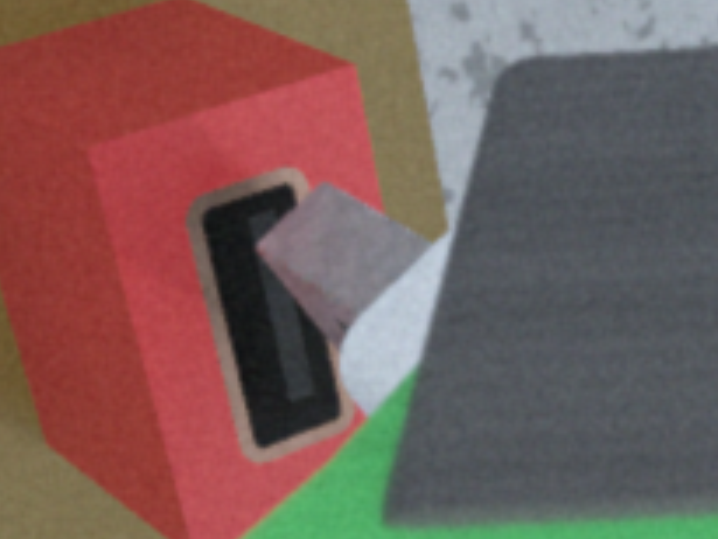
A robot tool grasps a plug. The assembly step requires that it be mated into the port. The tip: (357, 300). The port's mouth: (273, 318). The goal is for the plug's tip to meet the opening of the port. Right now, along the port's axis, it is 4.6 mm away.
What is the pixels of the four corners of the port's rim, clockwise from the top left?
(197, 211), (292, 179), (343, 417), (255, 451)

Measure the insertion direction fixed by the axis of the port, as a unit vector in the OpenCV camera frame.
[-0.61, -0.38, 0.70]

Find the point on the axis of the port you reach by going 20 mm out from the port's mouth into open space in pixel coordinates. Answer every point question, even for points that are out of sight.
(496, 448)

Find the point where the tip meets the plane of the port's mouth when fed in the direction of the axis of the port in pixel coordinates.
(311, 275)

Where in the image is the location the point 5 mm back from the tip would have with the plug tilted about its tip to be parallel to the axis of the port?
(412, 330)

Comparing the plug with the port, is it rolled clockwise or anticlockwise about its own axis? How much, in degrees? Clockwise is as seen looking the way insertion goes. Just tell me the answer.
Anticlockwise, 26°

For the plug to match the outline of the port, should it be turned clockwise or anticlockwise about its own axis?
Clockwise

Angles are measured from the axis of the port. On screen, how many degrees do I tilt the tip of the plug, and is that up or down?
3°, down

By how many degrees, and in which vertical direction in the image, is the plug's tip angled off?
3° up

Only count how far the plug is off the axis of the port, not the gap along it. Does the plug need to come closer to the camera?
Yes.

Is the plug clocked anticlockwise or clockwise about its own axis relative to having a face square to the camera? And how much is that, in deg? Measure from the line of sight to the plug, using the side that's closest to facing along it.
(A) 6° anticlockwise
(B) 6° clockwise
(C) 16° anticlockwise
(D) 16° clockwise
D
